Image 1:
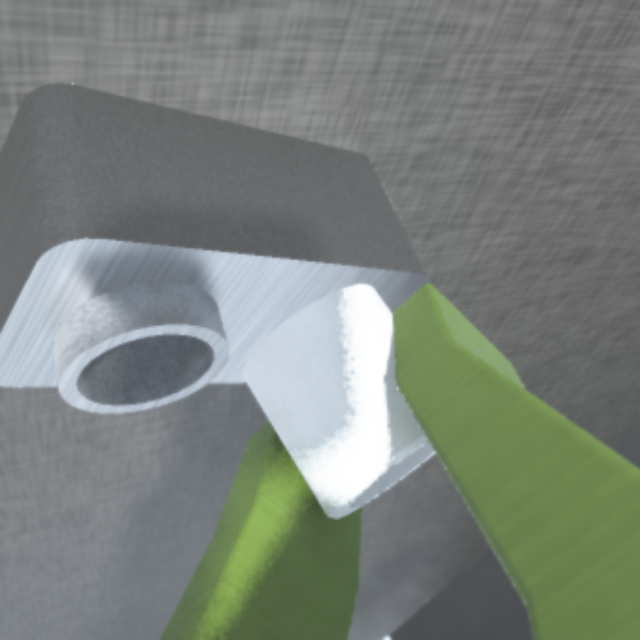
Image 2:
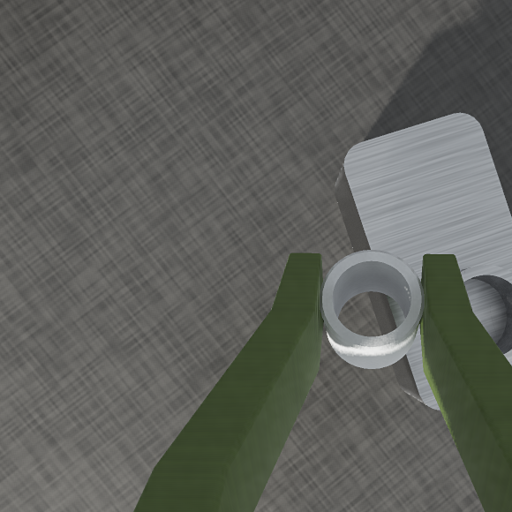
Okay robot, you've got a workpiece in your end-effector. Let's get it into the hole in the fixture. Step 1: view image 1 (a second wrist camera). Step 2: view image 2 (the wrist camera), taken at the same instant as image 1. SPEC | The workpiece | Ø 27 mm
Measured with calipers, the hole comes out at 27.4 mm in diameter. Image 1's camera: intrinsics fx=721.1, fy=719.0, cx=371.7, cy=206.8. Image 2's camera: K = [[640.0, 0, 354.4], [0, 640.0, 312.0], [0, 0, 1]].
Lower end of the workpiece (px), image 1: (311, 334)
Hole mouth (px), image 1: (147, 371)
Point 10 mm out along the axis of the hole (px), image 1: (156, 415)
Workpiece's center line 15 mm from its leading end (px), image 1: (359, 406)
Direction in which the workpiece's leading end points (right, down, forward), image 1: [-0.56, -0.73, 0.39]
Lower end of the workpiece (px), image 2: (371, 324)
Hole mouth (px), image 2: (486, 316)
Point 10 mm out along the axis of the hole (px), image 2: (496, 316)
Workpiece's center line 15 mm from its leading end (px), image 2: (371, 310)
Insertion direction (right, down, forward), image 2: [-0.11, 0.01, 0.99]
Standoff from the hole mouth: 17 mm
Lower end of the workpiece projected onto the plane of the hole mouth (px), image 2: (364, 323)
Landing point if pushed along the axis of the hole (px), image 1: (284, 259)

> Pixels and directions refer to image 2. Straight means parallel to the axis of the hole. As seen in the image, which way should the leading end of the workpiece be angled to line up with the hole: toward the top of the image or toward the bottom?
top

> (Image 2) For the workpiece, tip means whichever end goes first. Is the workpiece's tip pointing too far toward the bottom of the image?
Yes

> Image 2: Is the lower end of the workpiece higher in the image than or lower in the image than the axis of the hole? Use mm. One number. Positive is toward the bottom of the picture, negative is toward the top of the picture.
+2

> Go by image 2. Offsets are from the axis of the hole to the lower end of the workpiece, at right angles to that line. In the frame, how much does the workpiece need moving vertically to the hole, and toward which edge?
2 mm, toward the top edge

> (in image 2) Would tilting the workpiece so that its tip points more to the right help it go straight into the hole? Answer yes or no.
no

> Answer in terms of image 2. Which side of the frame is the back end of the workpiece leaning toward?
Left
